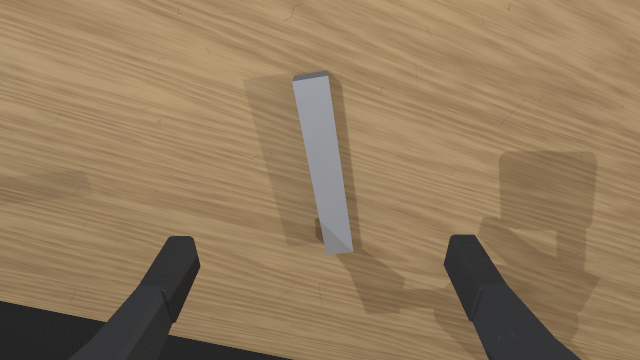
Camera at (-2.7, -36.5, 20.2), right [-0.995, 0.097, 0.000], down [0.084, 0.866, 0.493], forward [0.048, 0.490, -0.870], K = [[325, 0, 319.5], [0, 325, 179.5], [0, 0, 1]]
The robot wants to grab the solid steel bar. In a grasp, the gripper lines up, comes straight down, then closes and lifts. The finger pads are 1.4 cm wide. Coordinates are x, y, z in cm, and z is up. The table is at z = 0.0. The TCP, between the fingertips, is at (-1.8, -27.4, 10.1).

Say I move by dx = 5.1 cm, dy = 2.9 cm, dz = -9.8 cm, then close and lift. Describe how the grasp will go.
A finger hits the solid steel bar on the way in.

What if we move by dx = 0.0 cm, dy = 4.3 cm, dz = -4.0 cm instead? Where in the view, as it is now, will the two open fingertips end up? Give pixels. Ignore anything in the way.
(241, 261) and (415, 260)

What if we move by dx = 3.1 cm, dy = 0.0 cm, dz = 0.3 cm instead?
(119, 262) and (370, 261)
